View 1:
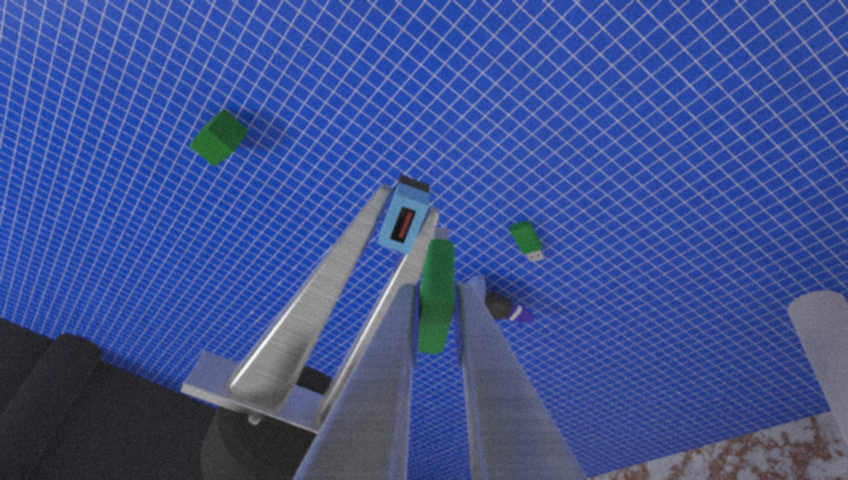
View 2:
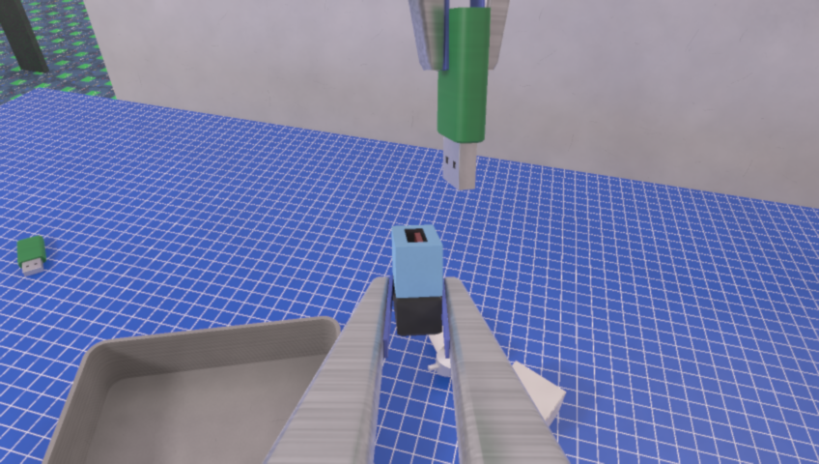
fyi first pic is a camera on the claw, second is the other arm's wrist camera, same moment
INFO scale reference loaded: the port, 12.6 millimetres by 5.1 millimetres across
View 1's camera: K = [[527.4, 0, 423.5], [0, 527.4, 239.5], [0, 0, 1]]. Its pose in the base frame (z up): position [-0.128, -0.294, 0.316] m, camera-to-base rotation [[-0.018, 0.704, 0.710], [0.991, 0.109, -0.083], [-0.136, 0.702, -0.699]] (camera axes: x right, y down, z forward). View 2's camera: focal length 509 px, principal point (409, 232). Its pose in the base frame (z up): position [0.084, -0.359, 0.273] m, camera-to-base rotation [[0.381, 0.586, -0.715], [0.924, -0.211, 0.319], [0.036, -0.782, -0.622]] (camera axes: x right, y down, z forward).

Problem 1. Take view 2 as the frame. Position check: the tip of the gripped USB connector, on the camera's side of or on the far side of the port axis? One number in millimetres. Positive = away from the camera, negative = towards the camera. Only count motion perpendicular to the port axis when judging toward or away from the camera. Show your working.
View 2: tip at (458, 183), port at (415, 235)
View 1: tip at (438, 244), port at (402, 225)
Let g be the gap along the axis, d the offset away from view 2's camera, and s the offset to the right in view 2
s ≈ 10.9 mm
In view 2 it looks 13.0 mm out along the axis: 0.96 g + 0.28 d - 0.01 s = 13.0
In view 1 it looks 4.2 mm out along the axis: 0.38 g - 0.87 d + 0.31 s = 4.2
Solving: g = 12.4 mm, d = 4.5 mm
Answer: 4.5
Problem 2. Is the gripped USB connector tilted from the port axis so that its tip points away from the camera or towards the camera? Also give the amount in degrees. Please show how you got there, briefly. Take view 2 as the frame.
If it were straight, the gripped USB connector would be seen about 79° from end-on
It's seen about 74° from end-on
Its tail end leans 79 - 74 = 5° towards the camera, so its tip points away from the camera
Answer: 5 degrees away
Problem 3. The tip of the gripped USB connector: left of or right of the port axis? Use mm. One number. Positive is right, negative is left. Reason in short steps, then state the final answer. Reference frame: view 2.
Tip at (458, 183), port at (415, 235)
Gap along the axis ≈ 12.4 mm
Pushed straight in, it lands at (457, 230)
Its miss has a component of 42.2 px right
Scale that way ≈ 3.87 px/mm
Offset = 42.2 / 3.87 = 10.9 mm
Answer: 10.9
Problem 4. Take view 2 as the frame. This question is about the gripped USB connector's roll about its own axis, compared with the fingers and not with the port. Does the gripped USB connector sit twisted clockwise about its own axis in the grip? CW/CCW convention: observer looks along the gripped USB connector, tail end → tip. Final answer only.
yes
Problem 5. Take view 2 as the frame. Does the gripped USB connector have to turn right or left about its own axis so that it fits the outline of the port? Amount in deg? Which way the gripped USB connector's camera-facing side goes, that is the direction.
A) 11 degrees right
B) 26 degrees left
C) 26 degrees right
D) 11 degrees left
D
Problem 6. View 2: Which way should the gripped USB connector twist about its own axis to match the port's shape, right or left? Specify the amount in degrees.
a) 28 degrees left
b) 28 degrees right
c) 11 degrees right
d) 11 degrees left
d
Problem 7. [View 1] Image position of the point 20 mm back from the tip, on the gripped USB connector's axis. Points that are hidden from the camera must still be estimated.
(436, 279)
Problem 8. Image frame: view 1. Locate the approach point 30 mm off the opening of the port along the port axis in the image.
(397, 265)
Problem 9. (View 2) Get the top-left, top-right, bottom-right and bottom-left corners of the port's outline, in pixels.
(403, 228), (422, 228), (428, 242), (407, 242)
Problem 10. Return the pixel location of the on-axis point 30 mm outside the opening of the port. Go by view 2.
(414, 114)
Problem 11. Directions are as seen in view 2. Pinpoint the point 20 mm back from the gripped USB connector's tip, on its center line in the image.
(460, 103)
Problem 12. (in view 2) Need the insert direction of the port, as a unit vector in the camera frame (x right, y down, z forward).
[0.01, 0.96, 0.28]
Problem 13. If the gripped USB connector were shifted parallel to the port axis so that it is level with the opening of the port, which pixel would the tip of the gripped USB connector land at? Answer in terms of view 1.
(438, 228)
